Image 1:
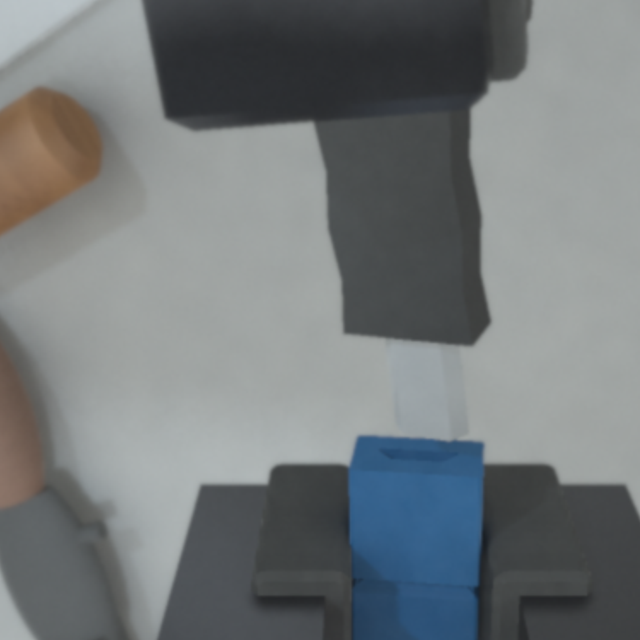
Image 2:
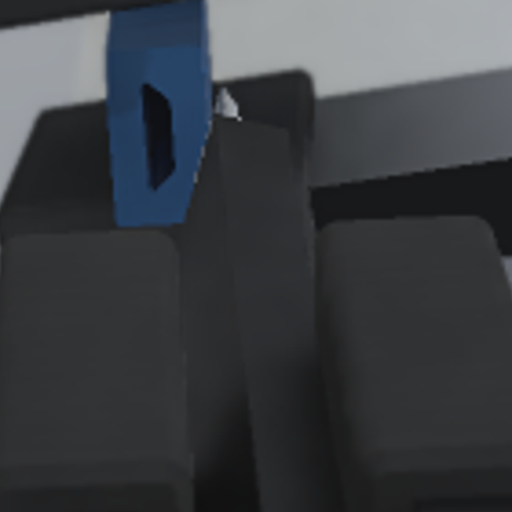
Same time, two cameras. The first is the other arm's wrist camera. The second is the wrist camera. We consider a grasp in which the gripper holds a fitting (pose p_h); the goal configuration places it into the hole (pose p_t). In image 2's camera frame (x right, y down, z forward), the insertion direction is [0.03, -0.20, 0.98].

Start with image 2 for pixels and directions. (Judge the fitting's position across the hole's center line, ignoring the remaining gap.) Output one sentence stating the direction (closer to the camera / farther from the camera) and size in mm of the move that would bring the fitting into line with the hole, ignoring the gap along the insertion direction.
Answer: Move it 1.2 mm farther from the camera.
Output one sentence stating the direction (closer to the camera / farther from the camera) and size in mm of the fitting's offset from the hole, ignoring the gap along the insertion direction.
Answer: The fitting is 1.2 mm closer to the camera.
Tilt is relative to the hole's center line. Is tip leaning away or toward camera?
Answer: toward
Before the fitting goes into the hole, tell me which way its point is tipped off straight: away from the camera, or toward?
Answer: Toward
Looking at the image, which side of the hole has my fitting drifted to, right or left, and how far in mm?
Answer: Right, 2.8 mm
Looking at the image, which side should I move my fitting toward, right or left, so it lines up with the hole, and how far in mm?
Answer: Left, 2.8 mm
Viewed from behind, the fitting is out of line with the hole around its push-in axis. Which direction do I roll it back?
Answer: Counterclockwise
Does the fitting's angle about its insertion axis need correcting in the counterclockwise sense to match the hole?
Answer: Yes.
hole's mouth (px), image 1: x=417, y=455
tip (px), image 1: x=429, y=434
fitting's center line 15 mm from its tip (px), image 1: x=404, y=220
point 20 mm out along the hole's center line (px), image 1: x=420, y=176
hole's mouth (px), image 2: x=158, y=136
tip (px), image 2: x=217, y=136
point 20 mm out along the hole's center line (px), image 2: x=149, y=293
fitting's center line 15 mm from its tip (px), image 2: x=235, y=288
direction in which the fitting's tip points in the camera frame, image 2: [-0.01, -0.30, 0.95]
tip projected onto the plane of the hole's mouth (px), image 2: x=217, y=114
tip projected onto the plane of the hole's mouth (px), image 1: x=428, y=478
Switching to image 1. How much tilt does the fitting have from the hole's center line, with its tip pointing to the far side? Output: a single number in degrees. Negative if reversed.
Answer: 2
